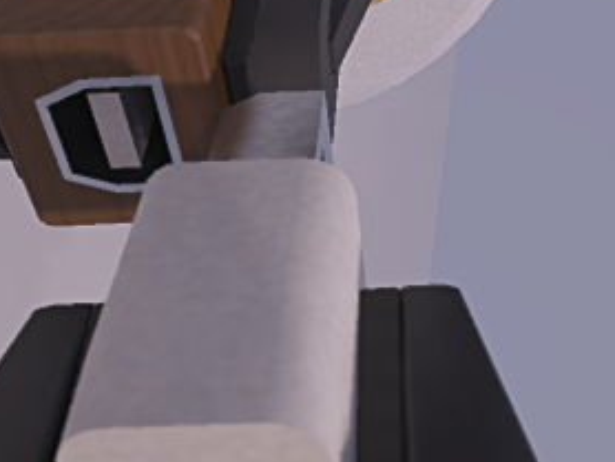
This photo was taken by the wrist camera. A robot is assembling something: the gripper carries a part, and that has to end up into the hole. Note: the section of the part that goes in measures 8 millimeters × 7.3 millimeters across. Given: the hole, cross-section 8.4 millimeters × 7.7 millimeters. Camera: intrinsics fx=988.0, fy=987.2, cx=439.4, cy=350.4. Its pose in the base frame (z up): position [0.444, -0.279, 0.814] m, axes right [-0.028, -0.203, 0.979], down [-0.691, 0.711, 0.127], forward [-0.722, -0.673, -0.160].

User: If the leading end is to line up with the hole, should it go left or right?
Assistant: Left

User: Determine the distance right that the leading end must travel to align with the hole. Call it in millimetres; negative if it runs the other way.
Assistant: -11

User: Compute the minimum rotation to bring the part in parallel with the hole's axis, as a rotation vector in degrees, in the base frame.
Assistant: [2, -1, 3]

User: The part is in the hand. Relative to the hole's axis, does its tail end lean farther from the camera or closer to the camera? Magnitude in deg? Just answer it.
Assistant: 2° closer

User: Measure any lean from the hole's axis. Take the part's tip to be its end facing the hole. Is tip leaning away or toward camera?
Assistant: away

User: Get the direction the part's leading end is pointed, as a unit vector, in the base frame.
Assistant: [-0.04, -0.97, -0.22]

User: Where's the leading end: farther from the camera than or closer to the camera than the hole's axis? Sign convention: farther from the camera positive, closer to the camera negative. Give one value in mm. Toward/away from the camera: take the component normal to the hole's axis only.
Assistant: -4

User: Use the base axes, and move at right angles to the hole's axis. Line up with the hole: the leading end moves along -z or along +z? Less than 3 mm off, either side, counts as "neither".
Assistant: -z

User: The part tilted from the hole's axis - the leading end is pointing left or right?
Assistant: Right

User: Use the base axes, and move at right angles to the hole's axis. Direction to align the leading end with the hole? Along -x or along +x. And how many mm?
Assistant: 0 mm

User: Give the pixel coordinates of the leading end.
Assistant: (280, 140)

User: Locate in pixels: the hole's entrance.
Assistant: (112, 137)

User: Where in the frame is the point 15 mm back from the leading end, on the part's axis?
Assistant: (255, 273)

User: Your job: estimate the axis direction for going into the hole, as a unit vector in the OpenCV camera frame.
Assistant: [-0.05, -0.73, 0.68]

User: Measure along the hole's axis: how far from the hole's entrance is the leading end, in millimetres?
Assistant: 1 mm

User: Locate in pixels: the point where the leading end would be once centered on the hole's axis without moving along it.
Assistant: (109, 149)

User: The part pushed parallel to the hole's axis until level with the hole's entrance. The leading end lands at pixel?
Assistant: (281, 129)
